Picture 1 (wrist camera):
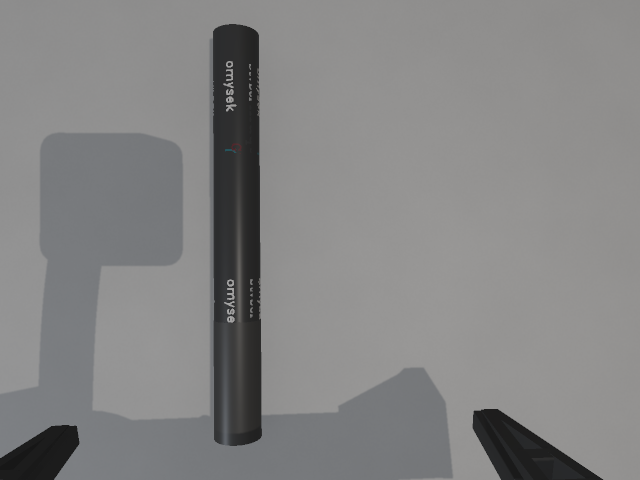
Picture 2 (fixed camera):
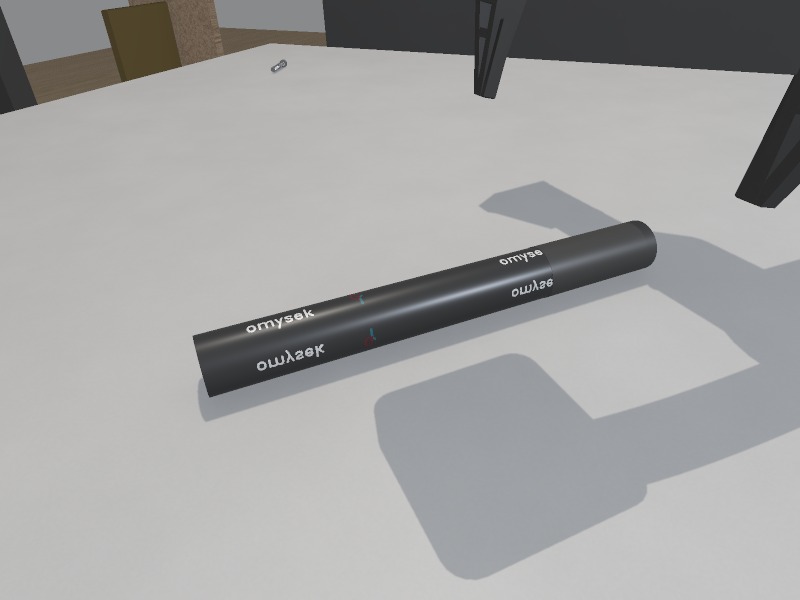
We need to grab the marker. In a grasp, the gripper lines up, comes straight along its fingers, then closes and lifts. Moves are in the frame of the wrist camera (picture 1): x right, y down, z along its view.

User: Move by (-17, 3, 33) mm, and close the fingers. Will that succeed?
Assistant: Yes
